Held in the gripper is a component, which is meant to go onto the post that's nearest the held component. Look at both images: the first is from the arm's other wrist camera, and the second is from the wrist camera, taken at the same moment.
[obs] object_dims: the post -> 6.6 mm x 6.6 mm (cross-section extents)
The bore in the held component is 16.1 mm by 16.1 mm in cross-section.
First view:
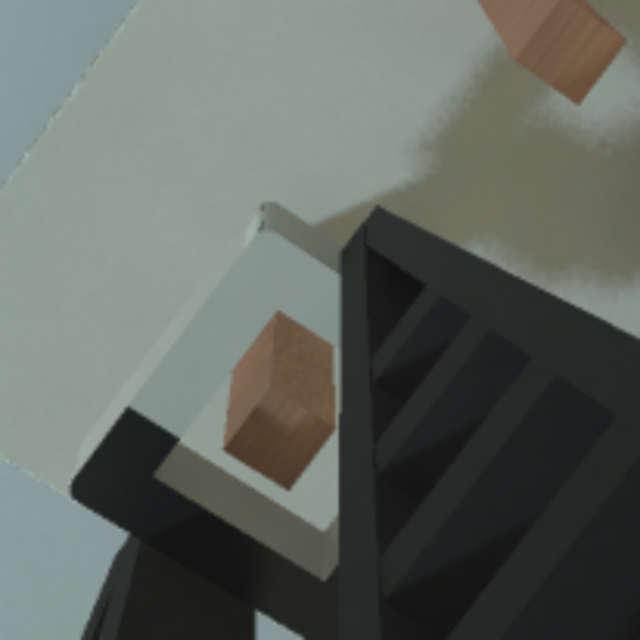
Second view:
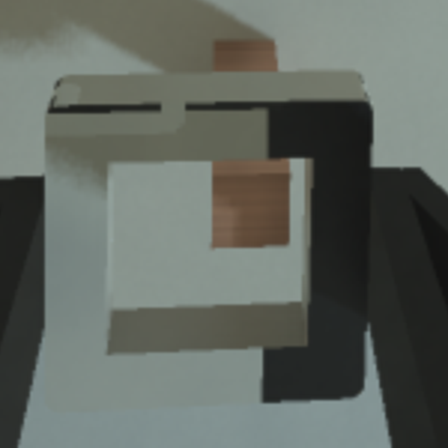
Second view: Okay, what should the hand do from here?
Shift the component 4 mm right. Then slide it straight on.

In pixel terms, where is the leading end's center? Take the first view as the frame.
(302, 405)

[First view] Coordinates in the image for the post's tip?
(279, 439)

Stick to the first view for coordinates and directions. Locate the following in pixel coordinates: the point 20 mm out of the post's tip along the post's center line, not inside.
(273, 599)

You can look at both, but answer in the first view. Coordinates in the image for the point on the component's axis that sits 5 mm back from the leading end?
(301, 438)

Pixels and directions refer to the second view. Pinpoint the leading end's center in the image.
(209, 216)

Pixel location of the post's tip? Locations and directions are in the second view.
(250, 210)

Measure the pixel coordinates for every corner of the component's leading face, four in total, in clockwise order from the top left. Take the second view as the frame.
(54, 73), (364, 68), (355, 351), (54, 365)

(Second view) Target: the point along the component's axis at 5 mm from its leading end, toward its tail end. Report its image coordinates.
(209, 247)

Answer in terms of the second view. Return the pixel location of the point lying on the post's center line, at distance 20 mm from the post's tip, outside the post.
(257, 354)

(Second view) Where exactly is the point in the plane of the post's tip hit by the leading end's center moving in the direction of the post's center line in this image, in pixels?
(209, 215)

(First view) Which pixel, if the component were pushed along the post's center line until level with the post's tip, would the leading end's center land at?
(302, 403)

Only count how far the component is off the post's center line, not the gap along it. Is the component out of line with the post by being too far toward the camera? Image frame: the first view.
Yes
